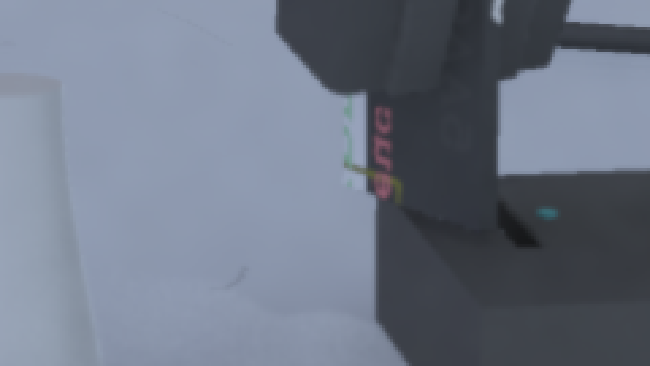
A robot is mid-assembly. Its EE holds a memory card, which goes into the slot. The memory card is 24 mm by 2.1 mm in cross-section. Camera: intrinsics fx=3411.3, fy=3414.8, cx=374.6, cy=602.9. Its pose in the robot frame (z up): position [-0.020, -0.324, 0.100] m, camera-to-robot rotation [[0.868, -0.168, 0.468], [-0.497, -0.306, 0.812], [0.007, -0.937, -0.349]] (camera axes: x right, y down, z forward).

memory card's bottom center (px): [418, 207]
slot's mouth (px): [504, 217]
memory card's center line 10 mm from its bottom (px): [419, 109]
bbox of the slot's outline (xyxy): [467, 188, 545, 247]
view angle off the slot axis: 76 degrees
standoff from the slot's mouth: 1.7 mm
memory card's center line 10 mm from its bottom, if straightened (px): [419, 109]
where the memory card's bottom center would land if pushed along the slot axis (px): [418, 224]
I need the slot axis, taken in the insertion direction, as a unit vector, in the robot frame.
[0.00, 0.00, -1.00]
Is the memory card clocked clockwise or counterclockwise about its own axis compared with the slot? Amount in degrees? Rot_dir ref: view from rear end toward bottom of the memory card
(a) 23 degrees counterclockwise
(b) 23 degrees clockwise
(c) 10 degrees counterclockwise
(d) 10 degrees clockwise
a
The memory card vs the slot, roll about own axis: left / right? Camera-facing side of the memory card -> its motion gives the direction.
right
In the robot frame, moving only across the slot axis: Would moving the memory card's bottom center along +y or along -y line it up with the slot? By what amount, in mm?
1.5 mm -y
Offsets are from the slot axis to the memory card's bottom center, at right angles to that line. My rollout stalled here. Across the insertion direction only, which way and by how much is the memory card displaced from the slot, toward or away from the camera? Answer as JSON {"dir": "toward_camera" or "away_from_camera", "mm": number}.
{"dir": "toward_camera", "mm": 3.6}
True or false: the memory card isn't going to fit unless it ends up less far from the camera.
False
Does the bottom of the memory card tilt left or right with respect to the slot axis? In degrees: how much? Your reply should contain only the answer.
0 degrees
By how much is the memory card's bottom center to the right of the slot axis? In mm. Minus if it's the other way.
-8.8
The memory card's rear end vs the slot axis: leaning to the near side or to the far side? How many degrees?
0 degrees
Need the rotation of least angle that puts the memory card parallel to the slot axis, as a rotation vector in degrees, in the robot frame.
[0, 0, 0]
